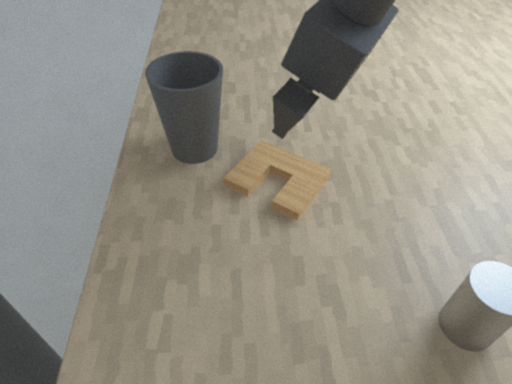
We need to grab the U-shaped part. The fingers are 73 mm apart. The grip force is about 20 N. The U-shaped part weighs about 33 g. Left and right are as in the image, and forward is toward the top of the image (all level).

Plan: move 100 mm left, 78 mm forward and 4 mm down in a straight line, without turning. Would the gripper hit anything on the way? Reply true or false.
true
